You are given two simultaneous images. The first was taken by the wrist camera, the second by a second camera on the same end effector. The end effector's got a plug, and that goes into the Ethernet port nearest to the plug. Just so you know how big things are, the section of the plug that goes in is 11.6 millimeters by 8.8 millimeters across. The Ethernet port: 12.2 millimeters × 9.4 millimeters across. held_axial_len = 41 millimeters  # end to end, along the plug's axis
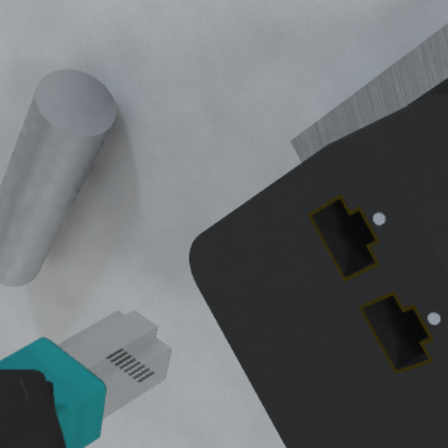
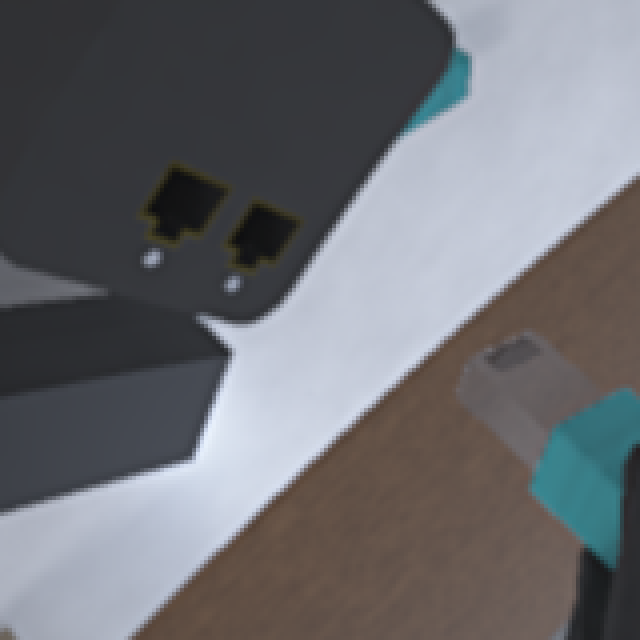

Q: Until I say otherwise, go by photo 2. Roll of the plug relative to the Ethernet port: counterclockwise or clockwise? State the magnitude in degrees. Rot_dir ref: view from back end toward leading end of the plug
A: 36° counterclockwise

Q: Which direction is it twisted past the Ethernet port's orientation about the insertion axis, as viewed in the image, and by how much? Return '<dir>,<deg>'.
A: counterclockwise,36

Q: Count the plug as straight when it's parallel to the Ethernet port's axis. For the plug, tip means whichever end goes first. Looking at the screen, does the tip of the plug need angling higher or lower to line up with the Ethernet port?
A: Lower

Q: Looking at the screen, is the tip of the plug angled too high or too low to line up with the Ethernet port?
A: Too high
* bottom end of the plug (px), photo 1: [142, 343]
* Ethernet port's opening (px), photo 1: [342, 238]
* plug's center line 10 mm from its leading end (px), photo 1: [96, 371]
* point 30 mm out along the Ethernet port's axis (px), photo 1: [216, 308]
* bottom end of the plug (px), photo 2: [493, 362]
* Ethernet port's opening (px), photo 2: [264, 233]
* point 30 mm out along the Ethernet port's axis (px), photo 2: [405, 350]
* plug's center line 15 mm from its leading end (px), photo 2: [576, 436]
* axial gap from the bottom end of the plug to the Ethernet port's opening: 41 mm
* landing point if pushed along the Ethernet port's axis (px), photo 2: [290, 199]
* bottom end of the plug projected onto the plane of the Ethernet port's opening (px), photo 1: [317, 248]

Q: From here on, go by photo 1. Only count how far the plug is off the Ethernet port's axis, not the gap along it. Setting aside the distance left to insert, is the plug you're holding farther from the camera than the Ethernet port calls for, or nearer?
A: Farther

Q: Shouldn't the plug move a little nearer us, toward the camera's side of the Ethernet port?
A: Yes
